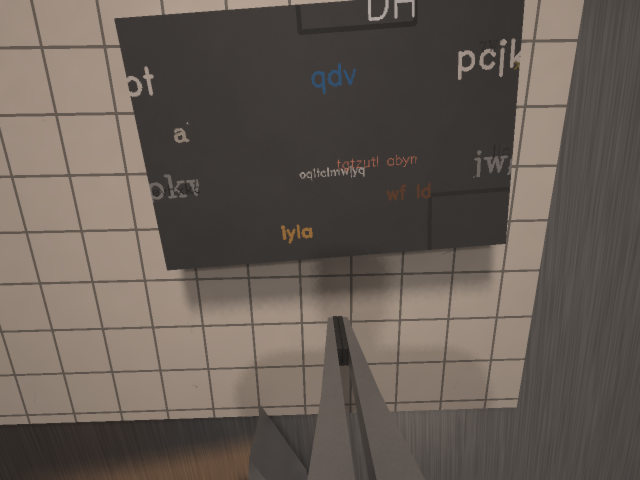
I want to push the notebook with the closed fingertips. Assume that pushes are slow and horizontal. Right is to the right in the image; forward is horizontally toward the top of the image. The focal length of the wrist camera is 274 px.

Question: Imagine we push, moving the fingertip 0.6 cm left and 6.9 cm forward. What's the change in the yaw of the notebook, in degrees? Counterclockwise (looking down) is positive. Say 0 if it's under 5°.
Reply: 0
